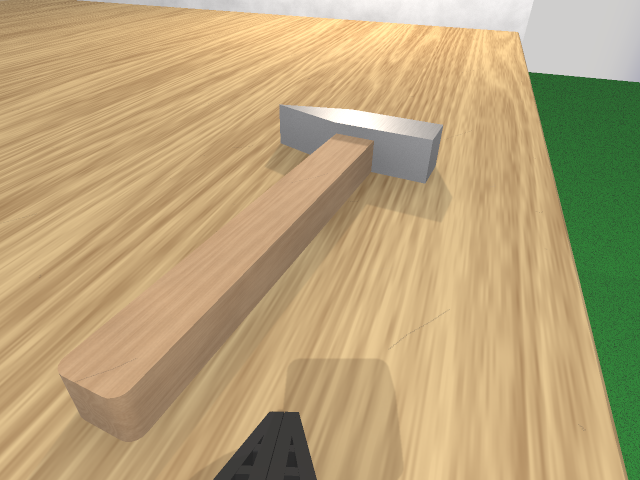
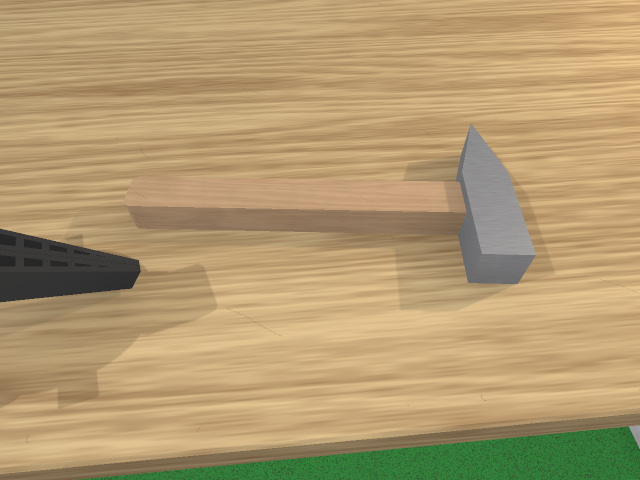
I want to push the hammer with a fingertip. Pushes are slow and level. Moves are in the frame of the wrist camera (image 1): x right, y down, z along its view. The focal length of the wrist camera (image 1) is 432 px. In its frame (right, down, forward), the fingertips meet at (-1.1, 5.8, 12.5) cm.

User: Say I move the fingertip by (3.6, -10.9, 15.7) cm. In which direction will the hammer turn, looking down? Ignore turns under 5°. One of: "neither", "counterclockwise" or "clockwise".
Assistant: clockwise
